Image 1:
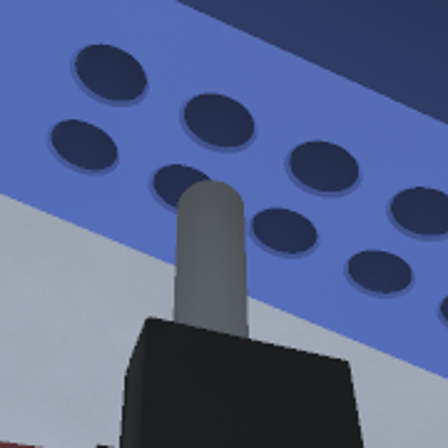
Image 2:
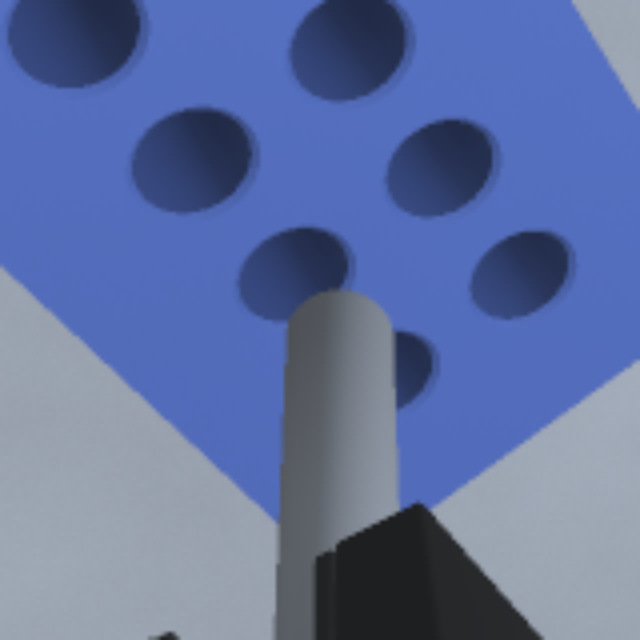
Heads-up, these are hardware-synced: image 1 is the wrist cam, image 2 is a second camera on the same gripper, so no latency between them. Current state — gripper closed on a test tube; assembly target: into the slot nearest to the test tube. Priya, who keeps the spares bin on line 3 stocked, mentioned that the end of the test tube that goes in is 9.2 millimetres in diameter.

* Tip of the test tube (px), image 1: (211, 204)
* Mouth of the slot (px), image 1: (217, 123)
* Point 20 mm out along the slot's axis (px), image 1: (179, 224)
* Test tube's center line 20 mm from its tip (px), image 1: (210, 299)
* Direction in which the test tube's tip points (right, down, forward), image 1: [-0.09, -0.60, 0.80]
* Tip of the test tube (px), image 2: (339, 328)
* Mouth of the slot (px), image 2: (295, 279)
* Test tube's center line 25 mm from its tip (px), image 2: (339, 524)
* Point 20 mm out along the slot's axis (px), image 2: (367, 411)
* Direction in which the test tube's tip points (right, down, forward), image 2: [-0.09, -0.60, 0.80]
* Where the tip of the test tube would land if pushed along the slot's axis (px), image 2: (294, 246)
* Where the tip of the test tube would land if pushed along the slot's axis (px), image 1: (234, 141)

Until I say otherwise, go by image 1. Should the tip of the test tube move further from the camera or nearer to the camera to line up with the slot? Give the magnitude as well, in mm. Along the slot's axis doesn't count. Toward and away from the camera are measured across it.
Nearer, 2.2 mm

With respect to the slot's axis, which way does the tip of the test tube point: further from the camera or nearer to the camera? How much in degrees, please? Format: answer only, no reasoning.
Further, 14.6°

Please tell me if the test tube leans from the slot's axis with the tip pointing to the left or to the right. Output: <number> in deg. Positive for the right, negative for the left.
-11.6

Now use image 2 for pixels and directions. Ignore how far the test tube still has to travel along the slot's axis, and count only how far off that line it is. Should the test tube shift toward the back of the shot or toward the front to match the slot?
Toward the back

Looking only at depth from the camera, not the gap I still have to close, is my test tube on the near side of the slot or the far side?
It's on the near side.
